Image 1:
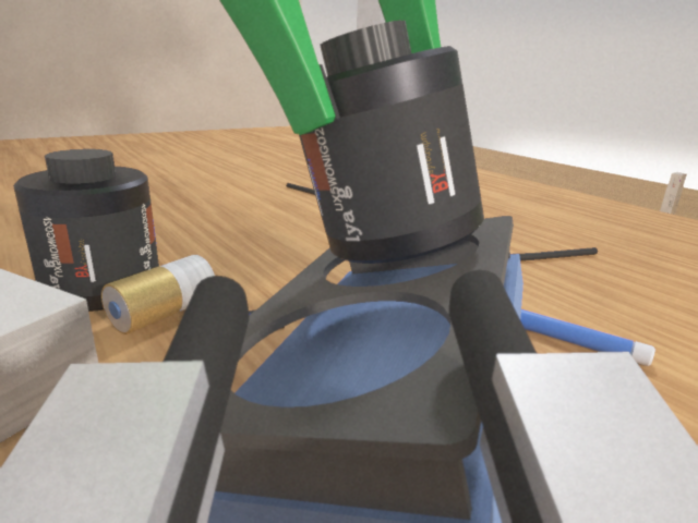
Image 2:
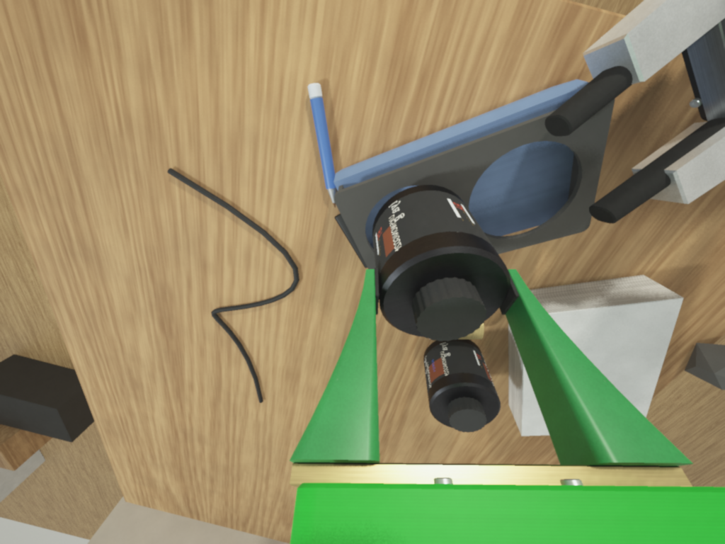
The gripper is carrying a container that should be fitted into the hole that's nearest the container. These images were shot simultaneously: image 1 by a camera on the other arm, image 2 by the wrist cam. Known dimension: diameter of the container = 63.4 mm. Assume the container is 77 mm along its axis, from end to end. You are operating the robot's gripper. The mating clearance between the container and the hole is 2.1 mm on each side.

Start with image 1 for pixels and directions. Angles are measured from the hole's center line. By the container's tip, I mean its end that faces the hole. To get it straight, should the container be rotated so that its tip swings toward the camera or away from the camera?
Toward the camera
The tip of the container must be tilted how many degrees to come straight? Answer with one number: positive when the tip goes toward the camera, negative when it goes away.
+2°
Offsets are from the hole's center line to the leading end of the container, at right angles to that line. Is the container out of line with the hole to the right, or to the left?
right
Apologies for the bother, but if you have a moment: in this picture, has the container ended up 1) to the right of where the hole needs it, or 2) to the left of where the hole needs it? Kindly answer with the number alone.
1
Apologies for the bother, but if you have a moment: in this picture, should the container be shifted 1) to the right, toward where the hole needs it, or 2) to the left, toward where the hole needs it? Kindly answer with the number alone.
2
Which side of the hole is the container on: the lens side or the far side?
the lens side
